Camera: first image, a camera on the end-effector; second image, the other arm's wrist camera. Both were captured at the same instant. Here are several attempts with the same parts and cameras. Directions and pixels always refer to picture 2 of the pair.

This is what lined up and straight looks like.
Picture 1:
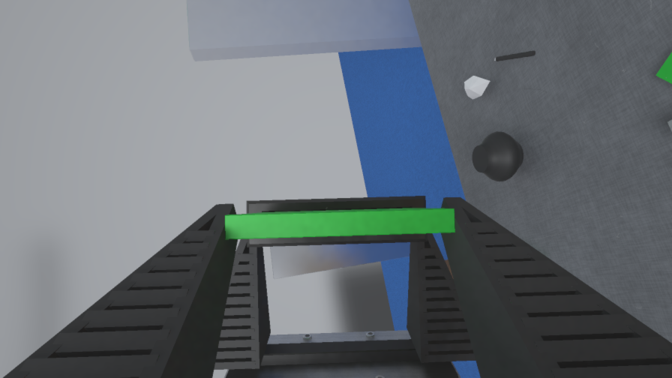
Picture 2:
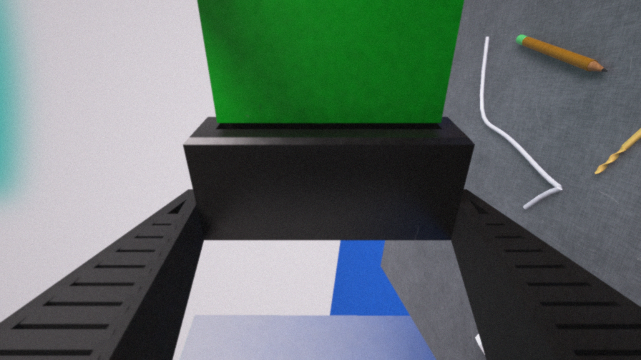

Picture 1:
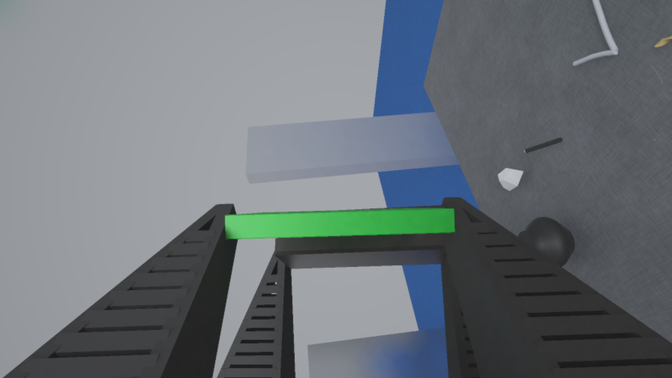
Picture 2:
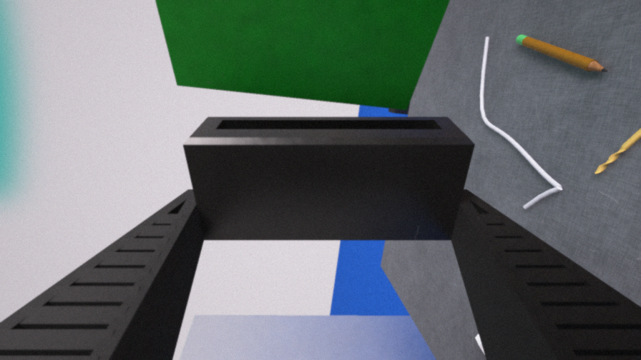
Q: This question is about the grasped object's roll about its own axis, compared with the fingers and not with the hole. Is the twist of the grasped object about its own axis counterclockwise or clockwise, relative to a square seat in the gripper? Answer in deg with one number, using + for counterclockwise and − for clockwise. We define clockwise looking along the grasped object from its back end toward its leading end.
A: 0
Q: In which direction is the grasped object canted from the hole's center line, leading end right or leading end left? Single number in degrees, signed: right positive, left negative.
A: -6
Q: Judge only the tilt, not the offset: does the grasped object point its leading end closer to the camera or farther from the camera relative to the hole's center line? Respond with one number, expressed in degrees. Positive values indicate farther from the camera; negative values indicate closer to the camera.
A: 21

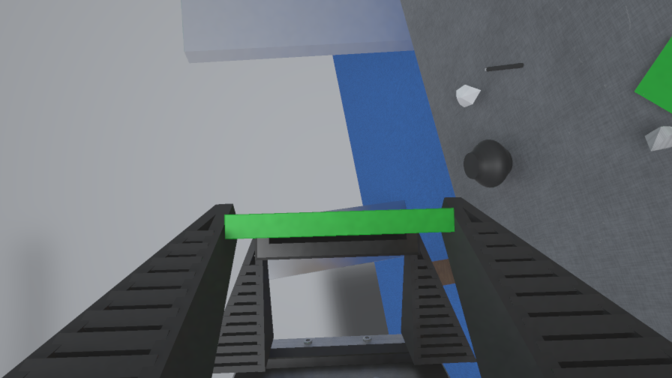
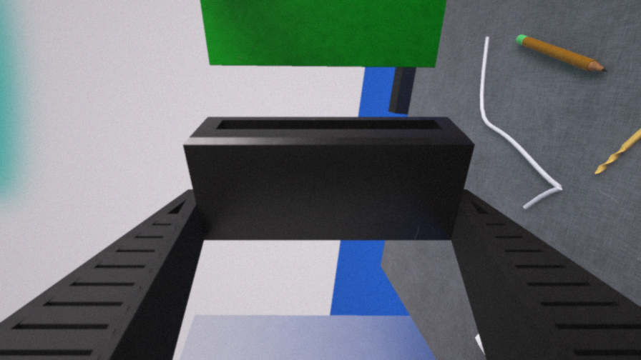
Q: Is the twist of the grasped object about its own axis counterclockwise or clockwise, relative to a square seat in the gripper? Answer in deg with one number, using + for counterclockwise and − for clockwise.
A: 0
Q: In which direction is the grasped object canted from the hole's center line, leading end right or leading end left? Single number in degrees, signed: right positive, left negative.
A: -1
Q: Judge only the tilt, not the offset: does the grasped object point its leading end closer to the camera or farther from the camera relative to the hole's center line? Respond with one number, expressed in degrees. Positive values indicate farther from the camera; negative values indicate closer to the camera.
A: -1
